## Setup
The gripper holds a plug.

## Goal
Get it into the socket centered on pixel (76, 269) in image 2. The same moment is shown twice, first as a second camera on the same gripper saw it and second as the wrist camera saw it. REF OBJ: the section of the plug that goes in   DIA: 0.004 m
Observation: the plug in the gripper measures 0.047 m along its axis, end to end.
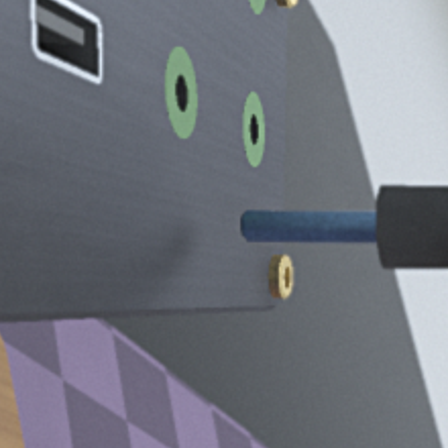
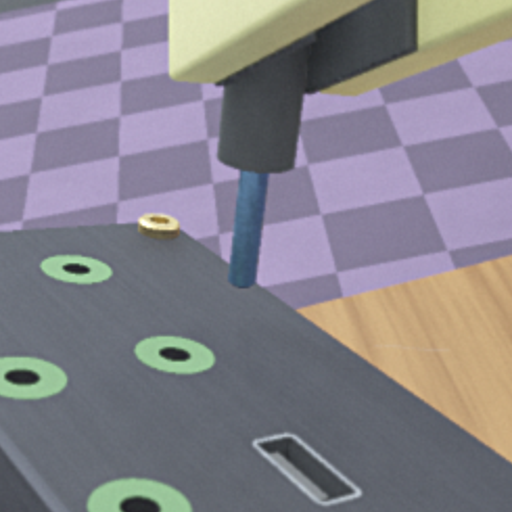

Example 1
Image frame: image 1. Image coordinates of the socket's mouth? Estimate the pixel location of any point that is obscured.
(253, 129)

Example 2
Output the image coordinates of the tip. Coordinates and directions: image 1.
(243, 226)

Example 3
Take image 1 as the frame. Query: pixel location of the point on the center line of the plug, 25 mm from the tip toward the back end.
(437, 227)

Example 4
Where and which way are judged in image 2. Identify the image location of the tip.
(241, 284)

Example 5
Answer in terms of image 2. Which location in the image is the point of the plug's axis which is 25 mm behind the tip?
(261, 108)

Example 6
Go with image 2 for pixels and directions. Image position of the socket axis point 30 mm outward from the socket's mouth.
(98, 65)

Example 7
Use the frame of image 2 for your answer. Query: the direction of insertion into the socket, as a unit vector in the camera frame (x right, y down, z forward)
[-0.17, 0.90, 0.39]

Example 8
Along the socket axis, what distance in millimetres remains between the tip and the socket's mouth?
5 mm

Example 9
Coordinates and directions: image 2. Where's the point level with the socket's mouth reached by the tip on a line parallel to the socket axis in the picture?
(235, 318)

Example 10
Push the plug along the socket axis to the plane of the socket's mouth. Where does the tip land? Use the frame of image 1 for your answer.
(203, 223)

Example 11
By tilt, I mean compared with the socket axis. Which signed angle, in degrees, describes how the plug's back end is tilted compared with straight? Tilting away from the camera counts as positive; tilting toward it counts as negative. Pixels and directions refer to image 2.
-1.9°

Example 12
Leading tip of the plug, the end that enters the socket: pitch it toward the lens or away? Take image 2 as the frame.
Toward the lens

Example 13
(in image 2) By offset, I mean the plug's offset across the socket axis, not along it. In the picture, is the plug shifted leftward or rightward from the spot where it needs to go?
It's shifted rightward.

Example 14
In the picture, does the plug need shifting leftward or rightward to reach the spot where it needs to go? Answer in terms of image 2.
It needs shifting leftward.

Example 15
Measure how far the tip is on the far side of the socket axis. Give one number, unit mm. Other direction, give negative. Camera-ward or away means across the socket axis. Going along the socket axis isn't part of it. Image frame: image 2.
-10

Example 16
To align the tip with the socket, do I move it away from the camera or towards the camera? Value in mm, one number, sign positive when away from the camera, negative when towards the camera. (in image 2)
10

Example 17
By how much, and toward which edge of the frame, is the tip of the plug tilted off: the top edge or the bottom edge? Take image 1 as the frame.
3.5° toward the bottom edge

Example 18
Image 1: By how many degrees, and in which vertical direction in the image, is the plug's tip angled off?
3.5° down
